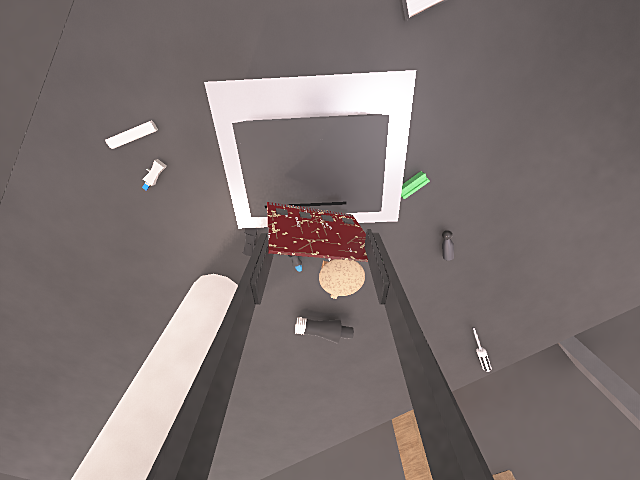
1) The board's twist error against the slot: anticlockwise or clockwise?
The twist error is clockwise.
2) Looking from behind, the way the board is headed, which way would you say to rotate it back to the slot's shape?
Counterclockwise.
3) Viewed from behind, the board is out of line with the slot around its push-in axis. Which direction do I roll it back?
Counterclockwise
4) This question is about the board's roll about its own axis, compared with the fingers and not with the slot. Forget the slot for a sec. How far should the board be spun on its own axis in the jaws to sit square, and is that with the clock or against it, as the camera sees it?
14 degrees against the clock
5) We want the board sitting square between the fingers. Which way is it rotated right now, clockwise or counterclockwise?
Right now it's rotated clockwise, by 14°.
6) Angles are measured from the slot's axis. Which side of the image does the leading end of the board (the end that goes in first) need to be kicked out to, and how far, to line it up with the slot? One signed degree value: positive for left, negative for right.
-11°
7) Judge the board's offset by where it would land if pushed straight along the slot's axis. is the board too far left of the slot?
no
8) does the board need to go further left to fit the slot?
yes
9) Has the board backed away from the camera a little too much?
No
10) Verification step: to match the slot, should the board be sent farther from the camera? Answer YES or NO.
YES
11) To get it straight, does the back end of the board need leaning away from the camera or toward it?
Toward the camera
